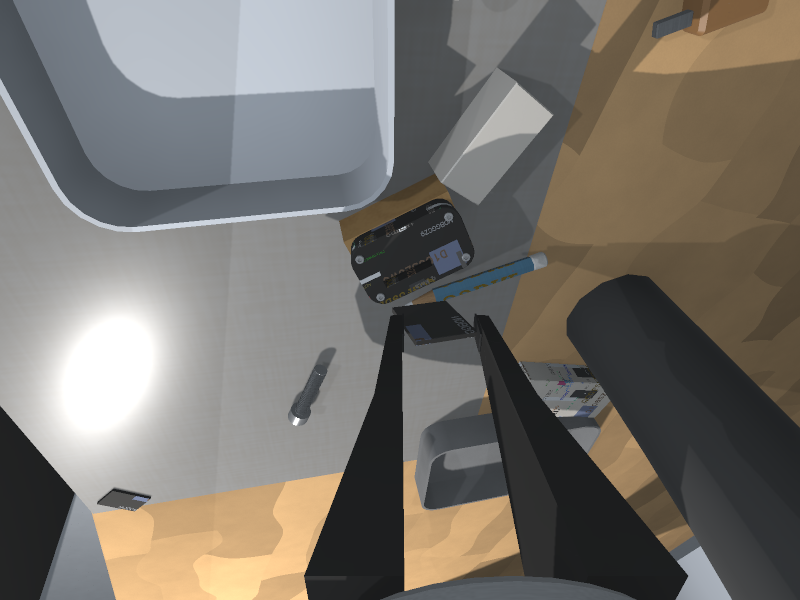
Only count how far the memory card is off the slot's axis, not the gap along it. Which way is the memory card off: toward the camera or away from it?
Toward the camera, 1 mm.
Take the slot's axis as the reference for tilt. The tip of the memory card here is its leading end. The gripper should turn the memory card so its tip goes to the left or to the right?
So the tip goes to the right.
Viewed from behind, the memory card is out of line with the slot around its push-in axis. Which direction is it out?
Clockwise
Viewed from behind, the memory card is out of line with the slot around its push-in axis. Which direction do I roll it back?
Counterclockwise
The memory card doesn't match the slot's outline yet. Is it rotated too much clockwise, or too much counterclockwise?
It's rotated too much clockwise.
